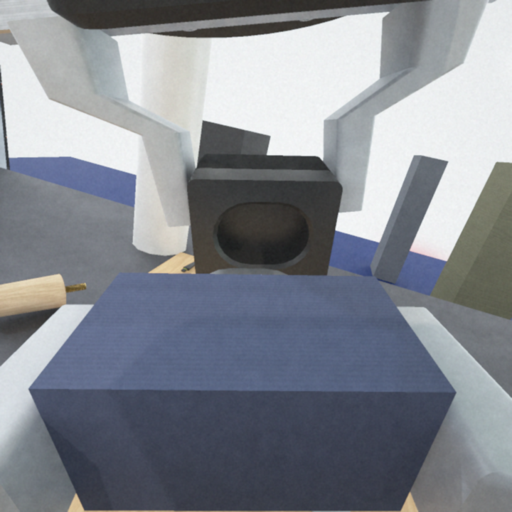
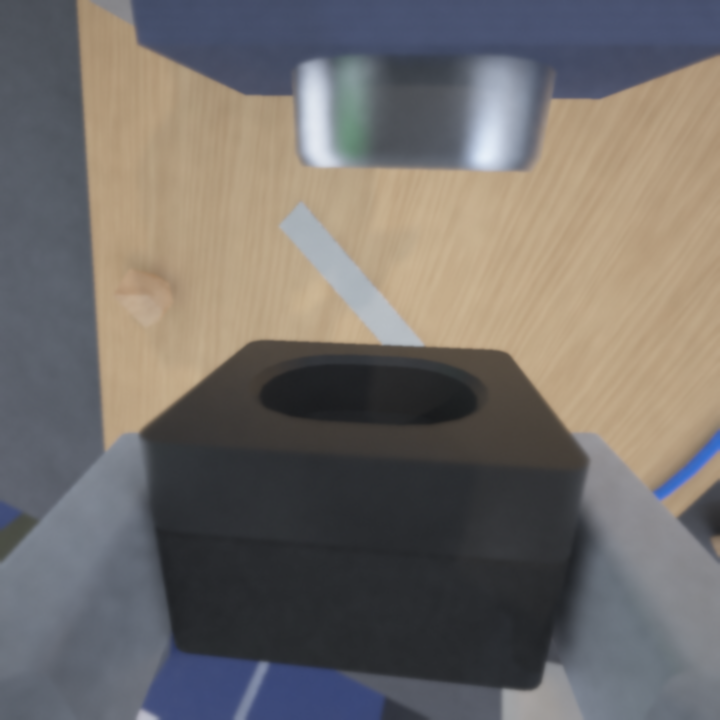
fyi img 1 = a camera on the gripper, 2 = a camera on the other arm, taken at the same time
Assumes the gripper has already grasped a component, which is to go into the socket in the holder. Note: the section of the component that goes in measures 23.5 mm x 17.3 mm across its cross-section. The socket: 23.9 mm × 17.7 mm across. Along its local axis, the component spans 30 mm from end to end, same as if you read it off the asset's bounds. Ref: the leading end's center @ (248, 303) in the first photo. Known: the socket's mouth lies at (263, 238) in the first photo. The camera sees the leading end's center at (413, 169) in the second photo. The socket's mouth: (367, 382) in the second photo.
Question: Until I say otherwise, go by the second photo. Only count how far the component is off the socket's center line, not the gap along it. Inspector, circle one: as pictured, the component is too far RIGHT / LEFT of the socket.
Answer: Right
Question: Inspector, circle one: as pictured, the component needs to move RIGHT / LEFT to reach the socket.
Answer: Left
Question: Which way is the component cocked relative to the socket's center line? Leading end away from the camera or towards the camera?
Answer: away
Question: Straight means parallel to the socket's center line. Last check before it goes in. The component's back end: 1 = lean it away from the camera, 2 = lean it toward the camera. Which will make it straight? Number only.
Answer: 1
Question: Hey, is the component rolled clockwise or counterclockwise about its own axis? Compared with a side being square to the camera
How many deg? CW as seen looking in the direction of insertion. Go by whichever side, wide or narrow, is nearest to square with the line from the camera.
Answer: counterclockwise, 1°
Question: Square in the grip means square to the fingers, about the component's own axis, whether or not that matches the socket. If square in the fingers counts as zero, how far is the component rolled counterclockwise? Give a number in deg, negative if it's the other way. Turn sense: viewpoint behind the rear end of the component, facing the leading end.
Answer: 0
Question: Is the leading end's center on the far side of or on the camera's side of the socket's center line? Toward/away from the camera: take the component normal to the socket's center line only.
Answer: far side
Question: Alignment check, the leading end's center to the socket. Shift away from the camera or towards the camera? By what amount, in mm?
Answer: towards, 2.9 mm
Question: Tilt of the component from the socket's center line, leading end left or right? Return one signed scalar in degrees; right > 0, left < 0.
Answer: -1
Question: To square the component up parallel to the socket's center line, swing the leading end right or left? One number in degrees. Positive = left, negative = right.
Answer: -1
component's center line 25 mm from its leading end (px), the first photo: (245, 421)
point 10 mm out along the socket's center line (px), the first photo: (265, 259)
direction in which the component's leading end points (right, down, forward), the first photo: [-0.01, -0.45, 0.89]
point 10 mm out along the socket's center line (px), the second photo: (369, 292)
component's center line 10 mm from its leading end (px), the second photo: (421, 47)
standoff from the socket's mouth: 21.9 mm
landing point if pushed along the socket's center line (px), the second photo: (403, 375)
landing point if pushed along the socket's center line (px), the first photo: (248, 247)
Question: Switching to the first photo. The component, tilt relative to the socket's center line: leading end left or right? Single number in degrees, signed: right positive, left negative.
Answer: 1
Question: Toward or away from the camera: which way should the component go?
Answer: Toward the camera
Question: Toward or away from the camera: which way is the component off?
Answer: Away from the camera
